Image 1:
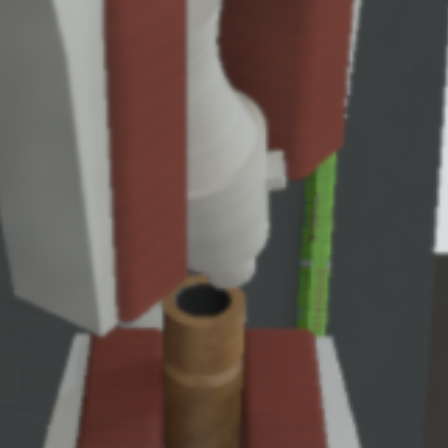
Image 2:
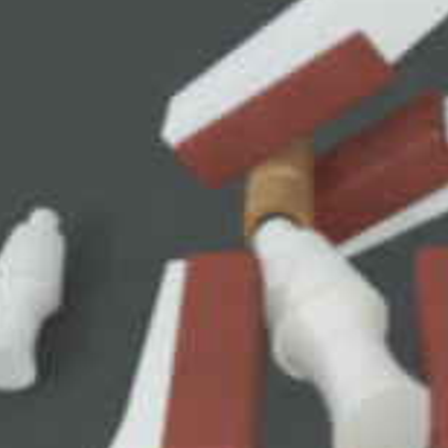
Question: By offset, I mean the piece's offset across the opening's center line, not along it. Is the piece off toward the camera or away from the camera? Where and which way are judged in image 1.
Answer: toward the camera
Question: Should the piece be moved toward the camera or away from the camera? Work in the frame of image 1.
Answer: away from the camera
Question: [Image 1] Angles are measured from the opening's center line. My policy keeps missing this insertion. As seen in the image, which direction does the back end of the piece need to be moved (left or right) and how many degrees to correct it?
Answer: Right, 12 degrees
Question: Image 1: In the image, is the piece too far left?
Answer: No
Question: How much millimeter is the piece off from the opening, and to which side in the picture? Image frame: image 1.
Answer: 2.9 mm to the right
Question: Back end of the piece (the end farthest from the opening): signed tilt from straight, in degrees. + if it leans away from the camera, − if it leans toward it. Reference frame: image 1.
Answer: -17°
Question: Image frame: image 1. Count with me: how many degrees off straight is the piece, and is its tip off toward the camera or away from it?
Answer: 17 degrees, away from the camera.
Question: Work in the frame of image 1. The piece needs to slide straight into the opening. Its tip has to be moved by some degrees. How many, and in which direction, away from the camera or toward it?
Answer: 17 degrees, toward the camera.
